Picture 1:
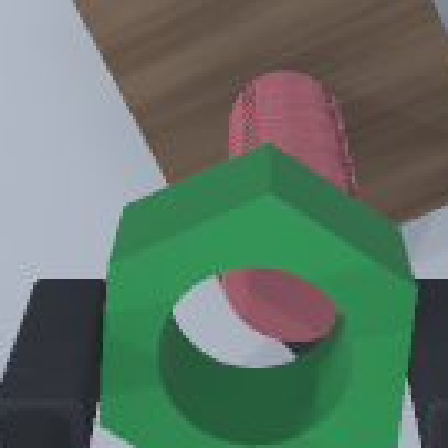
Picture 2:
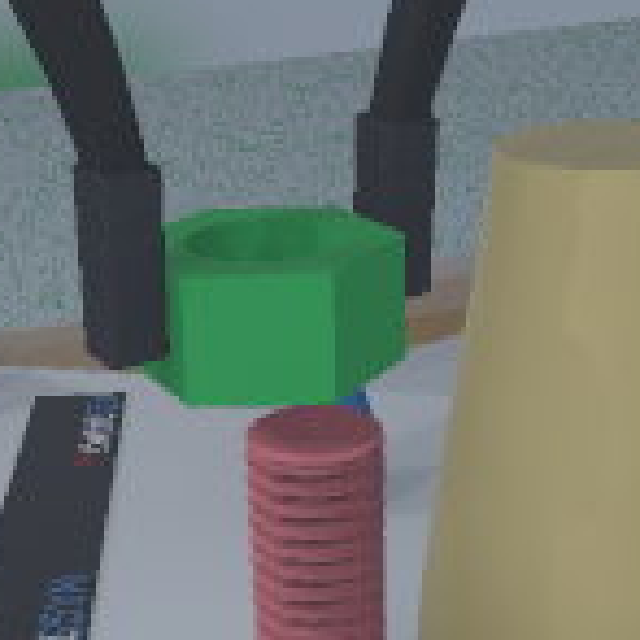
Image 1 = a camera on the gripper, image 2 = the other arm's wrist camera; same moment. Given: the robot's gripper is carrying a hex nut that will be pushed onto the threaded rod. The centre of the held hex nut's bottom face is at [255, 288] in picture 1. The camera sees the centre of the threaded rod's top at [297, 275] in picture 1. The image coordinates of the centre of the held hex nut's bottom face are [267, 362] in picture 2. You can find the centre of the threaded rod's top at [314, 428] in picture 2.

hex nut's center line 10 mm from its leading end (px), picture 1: [255, 327]
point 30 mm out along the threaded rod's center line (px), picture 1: [306, 397]
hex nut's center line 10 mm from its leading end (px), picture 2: [264, 291]
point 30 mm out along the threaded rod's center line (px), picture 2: [307, 213]
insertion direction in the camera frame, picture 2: [0.05, 0.89, 0.45]
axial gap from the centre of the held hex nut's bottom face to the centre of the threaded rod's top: 10.0 mm
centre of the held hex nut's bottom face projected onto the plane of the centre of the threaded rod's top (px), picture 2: [271, 431]
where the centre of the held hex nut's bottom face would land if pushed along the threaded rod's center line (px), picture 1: [255, 254]
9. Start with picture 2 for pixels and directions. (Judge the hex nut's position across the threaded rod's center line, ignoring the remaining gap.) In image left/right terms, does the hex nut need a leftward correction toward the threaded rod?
No
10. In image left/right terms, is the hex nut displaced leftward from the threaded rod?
Yes
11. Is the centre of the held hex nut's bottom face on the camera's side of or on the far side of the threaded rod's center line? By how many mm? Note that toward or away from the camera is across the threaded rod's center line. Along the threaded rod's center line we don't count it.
0.4 mm to the camera's side
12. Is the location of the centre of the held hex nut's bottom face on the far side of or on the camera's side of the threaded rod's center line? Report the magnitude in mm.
0.4 mm to the camera's side
